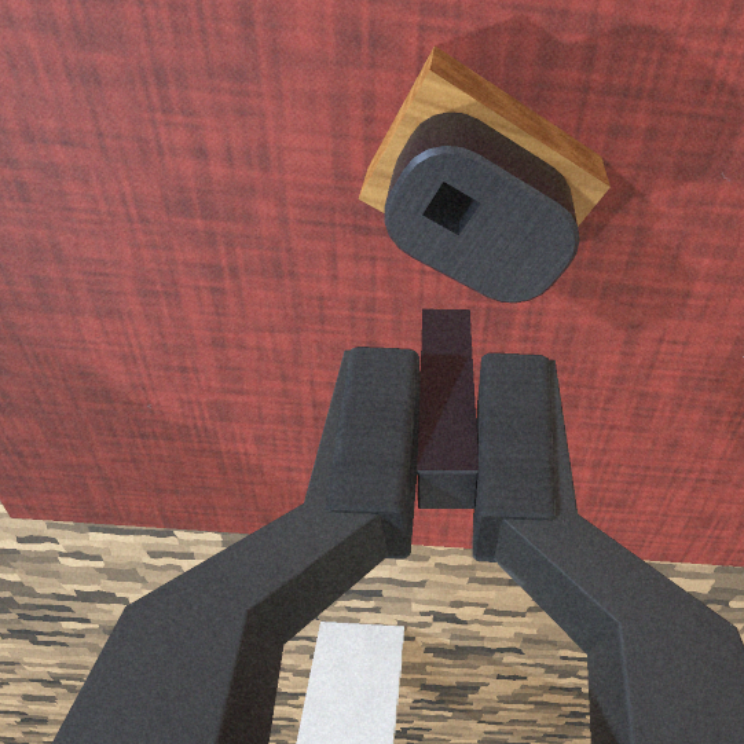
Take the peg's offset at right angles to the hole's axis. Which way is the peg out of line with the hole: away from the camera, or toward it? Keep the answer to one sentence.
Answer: It is out of line away from the camera.

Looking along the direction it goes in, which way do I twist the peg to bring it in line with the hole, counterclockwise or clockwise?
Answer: Twist it 29° clockwise.

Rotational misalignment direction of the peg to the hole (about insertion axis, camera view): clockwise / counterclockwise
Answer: counterclockwise

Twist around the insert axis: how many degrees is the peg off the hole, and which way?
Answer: 29°, counterclockwise

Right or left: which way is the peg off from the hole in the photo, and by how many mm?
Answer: Right, 0.8 mm

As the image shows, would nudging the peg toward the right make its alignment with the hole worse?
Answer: Yes

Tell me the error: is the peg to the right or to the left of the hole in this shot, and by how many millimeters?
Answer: To the right, 0.8 millimeters

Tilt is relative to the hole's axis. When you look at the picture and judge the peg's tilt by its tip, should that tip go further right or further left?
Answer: The tip should go further right.
